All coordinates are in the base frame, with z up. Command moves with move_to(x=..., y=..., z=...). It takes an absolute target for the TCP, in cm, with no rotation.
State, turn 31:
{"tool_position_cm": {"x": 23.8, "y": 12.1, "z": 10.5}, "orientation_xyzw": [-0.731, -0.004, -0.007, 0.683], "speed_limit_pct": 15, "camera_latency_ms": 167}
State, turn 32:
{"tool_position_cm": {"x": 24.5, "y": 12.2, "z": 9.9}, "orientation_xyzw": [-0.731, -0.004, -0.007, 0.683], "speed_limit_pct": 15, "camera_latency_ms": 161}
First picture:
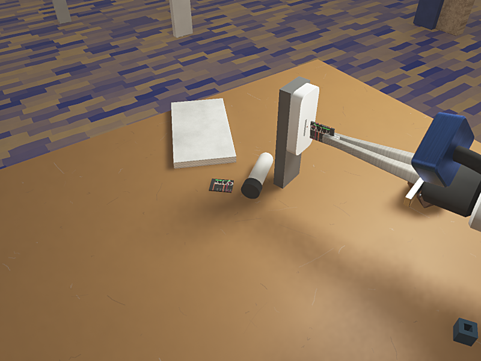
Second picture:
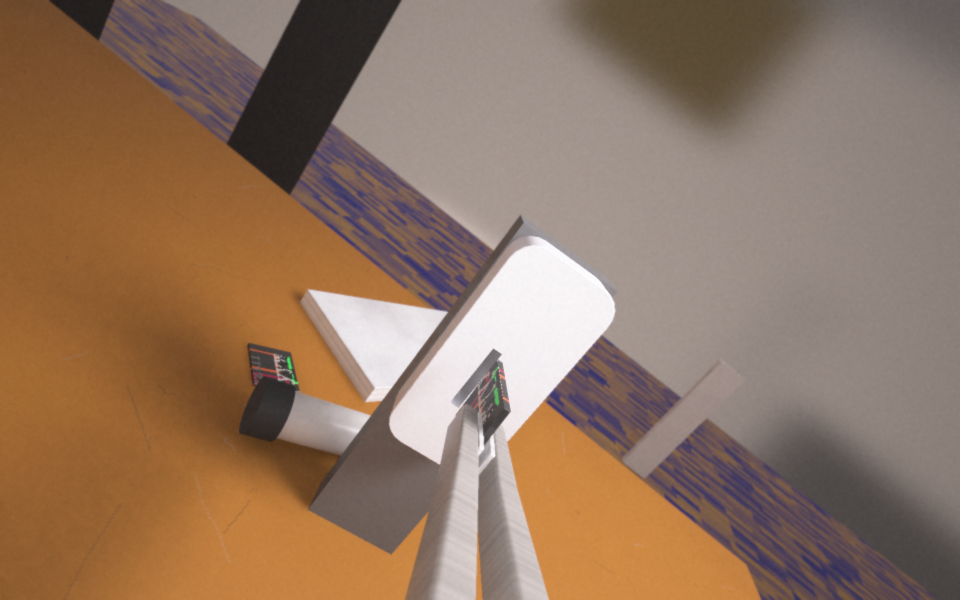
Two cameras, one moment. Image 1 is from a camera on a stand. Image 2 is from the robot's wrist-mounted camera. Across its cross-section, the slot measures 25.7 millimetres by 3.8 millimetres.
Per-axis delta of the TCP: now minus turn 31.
{"x": 0.7, "y": 0.1, "z": -0.6}
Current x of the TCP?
24.5 cm
